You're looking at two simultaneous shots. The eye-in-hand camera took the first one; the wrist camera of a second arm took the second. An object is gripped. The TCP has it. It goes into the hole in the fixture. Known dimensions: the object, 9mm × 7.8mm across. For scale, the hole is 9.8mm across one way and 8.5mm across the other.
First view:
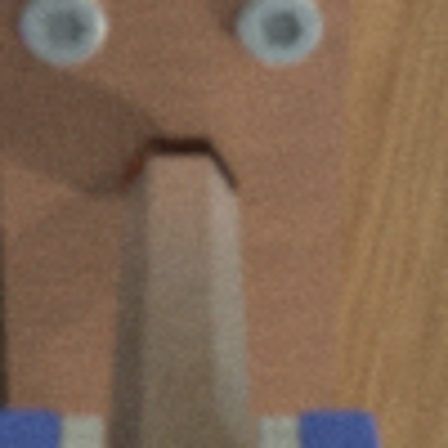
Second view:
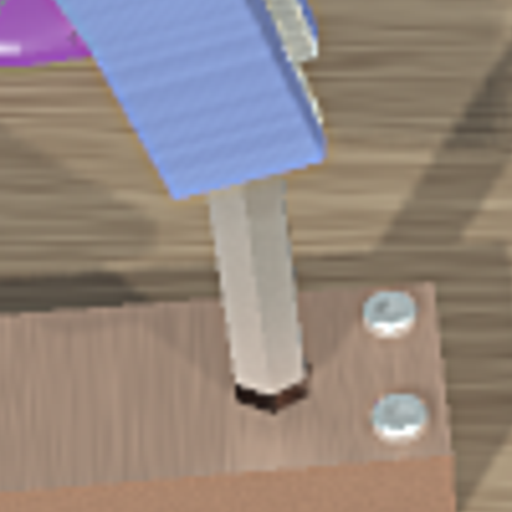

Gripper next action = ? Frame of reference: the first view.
It's lined up and straight, so push it straight in.
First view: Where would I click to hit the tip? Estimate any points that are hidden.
(180, 198)
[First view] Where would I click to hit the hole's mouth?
(176, 183)
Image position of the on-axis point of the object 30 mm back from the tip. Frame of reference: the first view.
(179, 424)
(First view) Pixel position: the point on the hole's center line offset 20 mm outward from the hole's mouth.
(176, 318)
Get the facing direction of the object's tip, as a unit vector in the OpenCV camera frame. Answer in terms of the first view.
[0.00, -0.42, 0.91]
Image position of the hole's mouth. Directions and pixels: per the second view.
(272, 382)
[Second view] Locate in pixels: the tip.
(269, 369)
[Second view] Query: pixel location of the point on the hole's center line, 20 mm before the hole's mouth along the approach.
(255, 258)
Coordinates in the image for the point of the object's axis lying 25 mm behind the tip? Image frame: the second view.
(248, 210)
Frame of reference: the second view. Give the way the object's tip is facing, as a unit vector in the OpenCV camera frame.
[-0.03, 0.64, 0.77]
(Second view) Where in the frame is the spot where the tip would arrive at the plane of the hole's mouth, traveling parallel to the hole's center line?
(271, 384)
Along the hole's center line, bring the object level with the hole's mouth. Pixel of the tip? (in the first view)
(180, 184)
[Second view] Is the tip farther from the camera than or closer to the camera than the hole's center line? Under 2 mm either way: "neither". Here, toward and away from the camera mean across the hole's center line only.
neither
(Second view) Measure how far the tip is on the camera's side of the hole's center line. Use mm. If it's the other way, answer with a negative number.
0.3
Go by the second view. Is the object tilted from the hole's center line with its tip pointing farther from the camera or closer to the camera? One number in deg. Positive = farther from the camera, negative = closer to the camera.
0
